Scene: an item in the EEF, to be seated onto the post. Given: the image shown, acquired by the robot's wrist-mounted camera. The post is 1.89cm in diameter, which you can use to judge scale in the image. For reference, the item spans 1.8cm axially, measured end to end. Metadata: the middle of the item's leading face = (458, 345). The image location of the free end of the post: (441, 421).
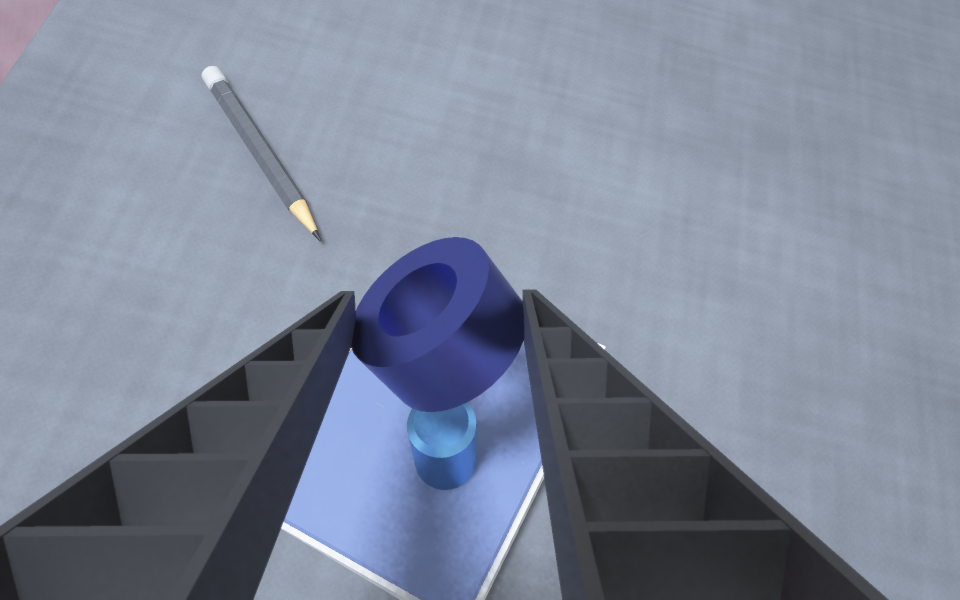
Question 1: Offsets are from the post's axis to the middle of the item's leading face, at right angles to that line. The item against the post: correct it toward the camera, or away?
toward the camera
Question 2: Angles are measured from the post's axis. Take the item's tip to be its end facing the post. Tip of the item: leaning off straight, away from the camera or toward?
Toward
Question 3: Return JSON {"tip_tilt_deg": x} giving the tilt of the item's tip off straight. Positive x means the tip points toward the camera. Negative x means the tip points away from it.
{"tip_tilt_deg": 18}
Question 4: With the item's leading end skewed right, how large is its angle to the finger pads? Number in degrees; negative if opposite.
30
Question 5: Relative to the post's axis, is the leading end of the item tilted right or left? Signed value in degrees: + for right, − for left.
29
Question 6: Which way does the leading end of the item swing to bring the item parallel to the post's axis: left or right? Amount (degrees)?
Left, 29°
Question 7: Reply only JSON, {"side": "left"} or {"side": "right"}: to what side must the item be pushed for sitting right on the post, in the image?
{"side": "left"}
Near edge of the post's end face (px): (443, 447)
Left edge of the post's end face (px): (413, 424)
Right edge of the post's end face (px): (468, 418)
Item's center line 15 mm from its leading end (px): (423, 306)
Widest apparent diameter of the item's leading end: 156 px
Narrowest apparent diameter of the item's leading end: 96 px
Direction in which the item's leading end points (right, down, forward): [0.50, 0.63, 0.60]
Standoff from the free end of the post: 34.8 mm
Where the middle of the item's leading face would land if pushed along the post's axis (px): (462, 405)
